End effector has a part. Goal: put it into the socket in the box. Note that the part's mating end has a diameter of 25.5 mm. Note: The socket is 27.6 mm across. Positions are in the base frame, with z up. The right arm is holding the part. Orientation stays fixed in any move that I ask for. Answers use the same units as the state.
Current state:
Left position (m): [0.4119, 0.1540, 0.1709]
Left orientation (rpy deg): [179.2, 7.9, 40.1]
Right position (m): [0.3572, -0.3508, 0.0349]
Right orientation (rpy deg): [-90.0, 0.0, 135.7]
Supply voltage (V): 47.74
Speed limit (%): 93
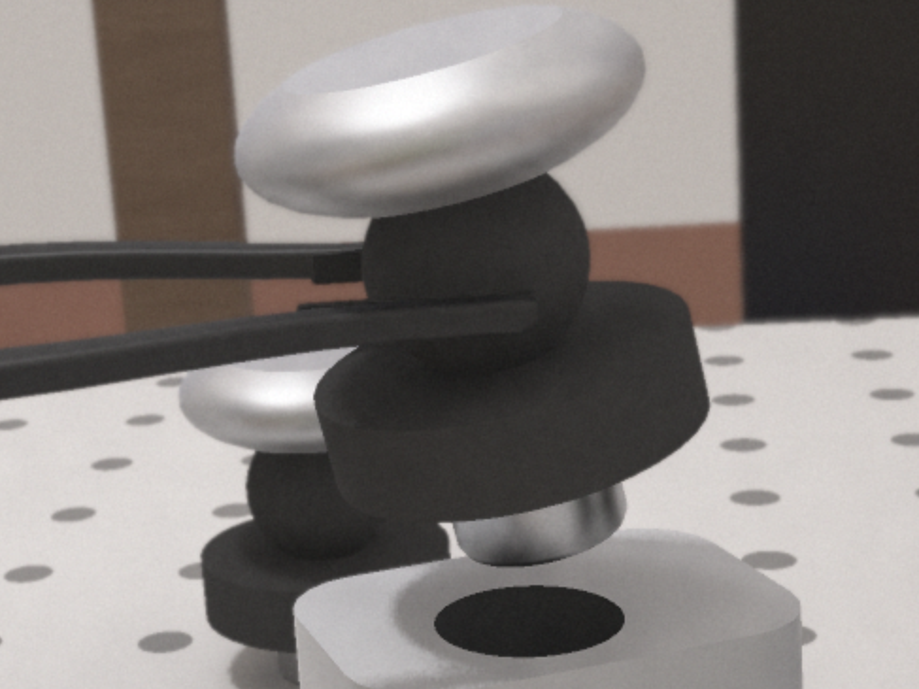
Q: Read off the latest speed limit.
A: 93%

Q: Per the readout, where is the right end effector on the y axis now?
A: -0.3508 m

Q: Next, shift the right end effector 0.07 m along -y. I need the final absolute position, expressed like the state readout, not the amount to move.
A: [0.3572, -0.4208, 0.0349]
